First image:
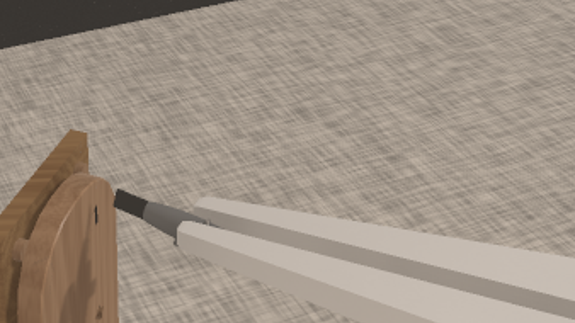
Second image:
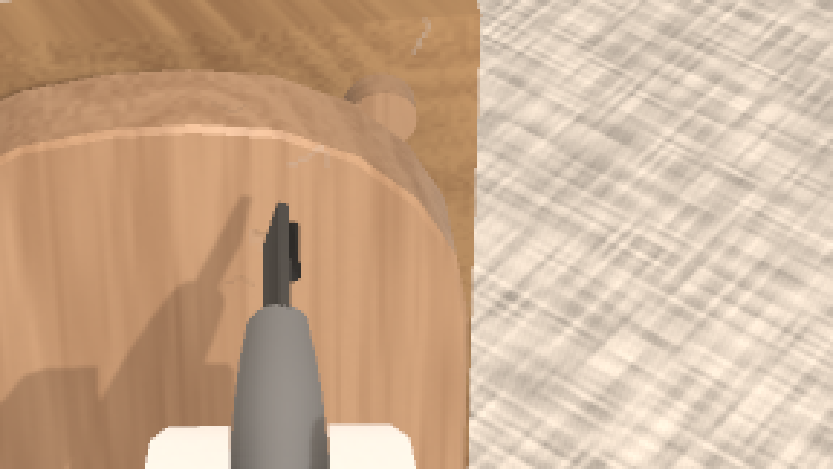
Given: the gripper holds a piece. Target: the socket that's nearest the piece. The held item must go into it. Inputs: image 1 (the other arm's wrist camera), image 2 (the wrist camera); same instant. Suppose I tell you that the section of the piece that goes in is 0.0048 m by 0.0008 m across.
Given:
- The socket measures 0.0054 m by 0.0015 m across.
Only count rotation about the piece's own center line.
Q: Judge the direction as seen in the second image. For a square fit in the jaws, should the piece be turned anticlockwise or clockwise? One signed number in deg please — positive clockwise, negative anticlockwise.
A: -13
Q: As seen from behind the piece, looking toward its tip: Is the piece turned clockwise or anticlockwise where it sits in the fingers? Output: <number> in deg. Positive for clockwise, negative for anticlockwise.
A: +13
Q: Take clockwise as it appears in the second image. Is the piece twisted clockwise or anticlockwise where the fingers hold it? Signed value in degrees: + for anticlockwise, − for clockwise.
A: -13
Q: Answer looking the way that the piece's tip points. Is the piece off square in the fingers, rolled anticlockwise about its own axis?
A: no
